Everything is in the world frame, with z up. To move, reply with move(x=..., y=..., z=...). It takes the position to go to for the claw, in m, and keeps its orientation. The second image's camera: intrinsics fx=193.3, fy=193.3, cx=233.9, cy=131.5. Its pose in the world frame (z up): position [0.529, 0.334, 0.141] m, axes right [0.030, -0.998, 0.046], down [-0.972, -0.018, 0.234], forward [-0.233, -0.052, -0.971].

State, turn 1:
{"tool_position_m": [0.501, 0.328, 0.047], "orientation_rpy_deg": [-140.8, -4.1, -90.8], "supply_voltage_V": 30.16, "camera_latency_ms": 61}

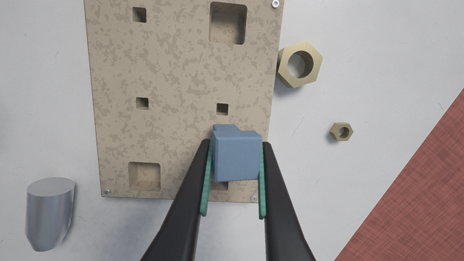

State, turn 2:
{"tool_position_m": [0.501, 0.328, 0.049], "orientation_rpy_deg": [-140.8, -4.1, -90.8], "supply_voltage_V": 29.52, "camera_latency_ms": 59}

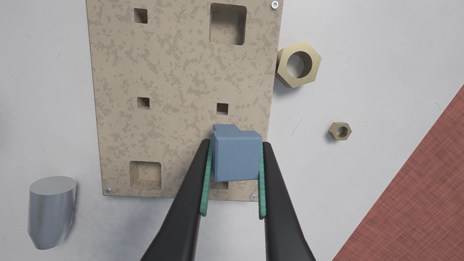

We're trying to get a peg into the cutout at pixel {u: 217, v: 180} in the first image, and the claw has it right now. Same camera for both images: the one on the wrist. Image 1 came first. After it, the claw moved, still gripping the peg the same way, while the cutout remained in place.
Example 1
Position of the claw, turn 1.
[0.501, 0.328, 0.047]

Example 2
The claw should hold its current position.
move(x=0.501, y=0.328, z=0.049)
